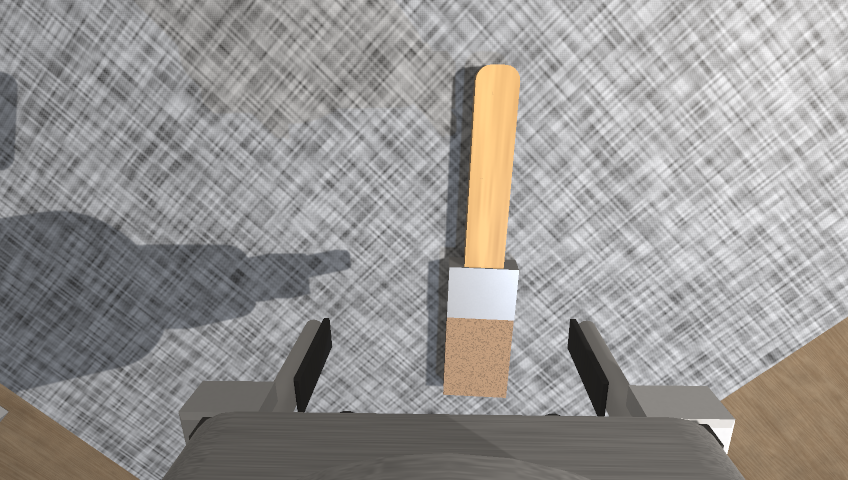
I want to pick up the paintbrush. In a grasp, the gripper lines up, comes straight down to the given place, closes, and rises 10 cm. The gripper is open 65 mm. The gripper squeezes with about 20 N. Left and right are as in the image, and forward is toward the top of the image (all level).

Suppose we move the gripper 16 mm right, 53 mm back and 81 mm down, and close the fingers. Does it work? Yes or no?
No

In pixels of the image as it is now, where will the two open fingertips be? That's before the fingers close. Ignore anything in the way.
(412, 343) and (551, 343)

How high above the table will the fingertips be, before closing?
20 mm

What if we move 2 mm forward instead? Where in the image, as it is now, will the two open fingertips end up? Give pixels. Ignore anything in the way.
(330, 324) and (569, 325)

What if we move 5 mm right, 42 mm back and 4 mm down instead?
(357, 443) and (567, 447)
